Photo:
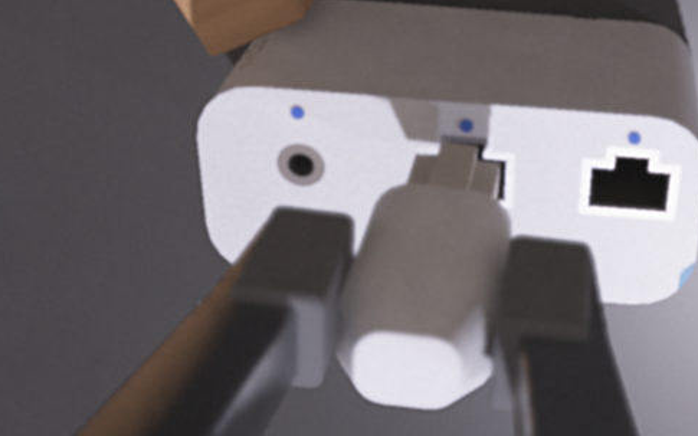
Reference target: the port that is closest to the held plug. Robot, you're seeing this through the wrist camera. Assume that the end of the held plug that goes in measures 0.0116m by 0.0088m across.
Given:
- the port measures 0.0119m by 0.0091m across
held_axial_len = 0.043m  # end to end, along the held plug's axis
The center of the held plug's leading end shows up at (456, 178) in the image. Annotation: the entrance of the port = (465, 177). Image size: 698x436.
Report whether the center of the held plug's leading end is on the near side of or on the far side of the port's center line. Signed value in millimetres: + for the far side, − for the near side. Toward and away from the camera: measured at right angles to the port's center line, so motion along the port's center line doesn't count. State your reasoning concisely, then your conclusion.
Leading end at (456, 178), port at (465, 177)
Gap along the axis ≈ 7.0 mm
Pushed straight in, it lands at (462, 154)
Its miss has a component of 21.2 px to the near side
Scale that way ≈ 6.05 px/mm
Offset = 21.2 / 6.05 = 3.5 mm
So: -3.5
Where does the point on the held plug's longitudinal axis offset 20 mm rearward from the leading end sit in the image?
(436, 255)
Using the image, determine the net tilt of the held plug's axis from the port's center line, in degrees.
0°
